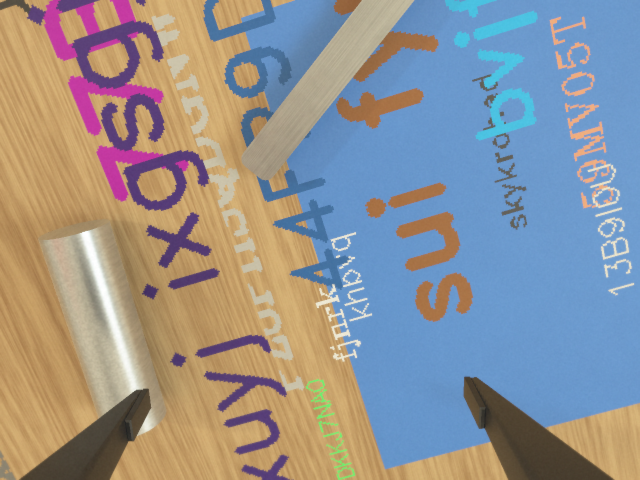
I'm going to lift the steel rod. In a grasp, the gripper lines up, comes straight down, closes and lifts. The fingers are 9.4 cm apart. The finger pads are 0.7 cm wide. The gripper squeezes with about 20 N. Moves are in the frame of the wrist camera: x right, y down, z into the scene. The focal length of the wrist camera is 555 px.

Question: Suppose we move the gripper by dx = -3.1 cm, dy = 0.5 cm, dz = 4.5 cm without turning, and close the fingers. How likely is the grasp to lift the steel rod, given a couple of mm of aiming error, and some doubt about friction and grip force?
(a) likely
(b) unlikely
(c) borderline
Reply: b
